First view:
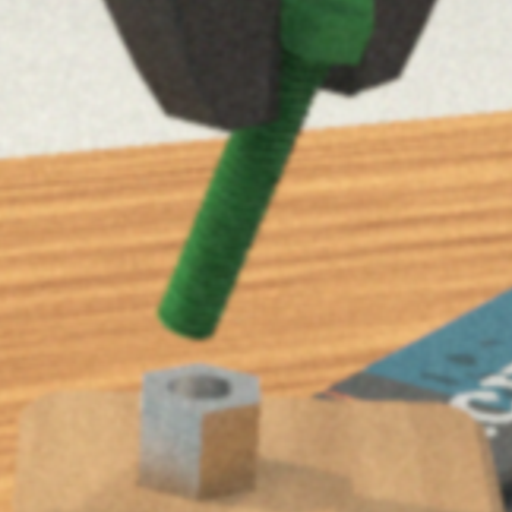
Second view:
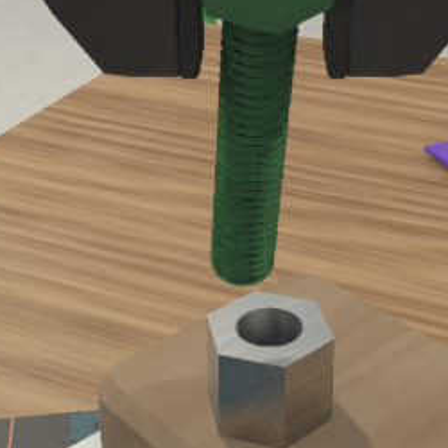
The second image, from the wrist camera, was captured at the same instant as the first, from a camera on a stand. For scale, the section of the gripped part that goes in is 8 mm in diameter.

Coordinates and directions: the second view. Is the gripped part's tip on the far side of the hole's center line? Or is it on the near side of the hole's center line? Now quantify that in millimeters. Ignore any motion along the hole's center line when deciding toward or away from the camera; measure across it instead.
0.1 mm to the far side
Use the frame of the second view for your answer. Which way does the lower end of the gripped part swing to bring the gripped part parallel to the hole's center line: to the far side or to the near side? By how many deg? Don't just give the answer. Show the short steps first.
If it were straight, the gripped part would be seen about 59° from end-on
It's seen about 39° from end-on
Its tail end leans 59 - 39 = 20° to the near side, so its lower end points to the far side
=> 20° to the near side
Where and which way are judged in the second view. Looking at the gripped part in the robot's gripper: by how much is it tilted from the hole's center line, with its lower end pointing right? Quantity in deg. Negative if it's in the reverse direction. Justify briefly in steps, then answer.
Lower end at [242, 261]
30 mm back along its center line: [256, 78]
If it were straight, that would be at [240, 30]
The difference has a component of 16.1 px right
At about 9.12 px/mm, that's 16.1 / 9.12 = 1.8 mm
Its tail end leans asin(1.8 / 30) = 3° that way, so its lower end points left
=> -3
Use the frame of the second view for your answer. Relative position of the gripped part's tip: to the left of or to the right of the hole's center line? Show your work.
Lower end at [242, 261], hole at [269, 326]
Gap along the axis ≈ 9.2 mm
Pushed straight in, it lands at [242, 326]
Its miss has a component of 26.8 px left
Scale that way ≈ 7.99 px/mm
Offset = 26.8 / 7.99 = 3.4 mm
=> left
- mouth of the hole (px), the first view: [201, 387]
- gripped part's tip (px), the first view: [185, 323]
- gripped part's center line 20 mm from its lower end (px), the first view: [242, 187]
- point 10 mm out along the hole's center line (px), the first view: [204, 310]
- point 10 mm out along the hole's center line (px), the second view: [269, 256]
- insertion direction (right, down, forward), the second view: [0.00, 0.95, 0.31]
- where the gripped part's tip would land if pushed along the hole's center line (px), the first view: [182, 393]
